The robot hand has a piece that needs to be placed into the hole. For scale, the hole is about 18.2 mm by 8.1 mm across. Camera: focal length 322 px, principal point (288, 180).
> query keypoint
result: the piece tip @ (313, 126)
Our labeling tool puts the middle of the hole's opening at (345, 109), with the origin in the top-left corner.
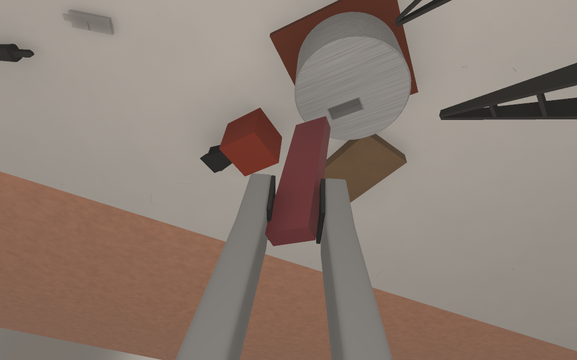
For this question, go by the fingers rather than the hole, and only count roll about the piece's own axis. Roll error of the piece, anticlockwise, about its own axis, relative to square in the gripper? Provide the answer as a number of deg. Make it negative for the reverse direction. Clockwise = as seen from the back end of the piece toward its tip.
26
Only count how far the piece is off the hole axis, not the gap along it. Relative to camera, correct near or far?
Near
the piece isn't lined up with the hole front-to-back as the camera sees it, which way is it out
back, away from the camera
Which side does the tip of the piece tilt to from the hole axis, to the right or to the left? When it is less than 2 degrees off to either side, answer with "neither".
Right
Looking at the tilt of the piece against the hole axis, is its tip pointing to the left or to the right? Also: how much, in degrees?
Right, 5 degrees
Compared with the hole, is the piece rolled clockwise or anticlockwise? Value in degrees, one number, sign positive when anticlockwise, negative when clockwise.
-1
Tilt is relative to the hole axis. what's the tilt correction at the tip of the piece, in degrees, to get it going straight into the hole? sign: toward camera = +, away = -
+5°
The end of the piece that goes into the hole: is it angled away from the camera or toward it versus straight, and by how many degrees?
Away from the camera, 5°
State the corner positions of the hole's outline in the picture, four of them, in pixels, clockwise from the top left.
(327, 109), (358, 98), (363, 110), (332, 120)
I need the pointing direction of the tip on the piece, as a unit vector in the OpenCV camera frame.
[0.17, -0.65, 0.74]
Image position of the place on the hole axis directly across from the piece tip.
(346, 119)
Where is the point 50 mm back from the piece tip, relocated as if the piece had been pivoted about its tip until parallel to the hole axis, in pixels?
(311, 190)
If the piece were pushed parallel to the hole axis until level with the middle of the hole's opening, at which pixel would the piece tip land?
(313, 116)
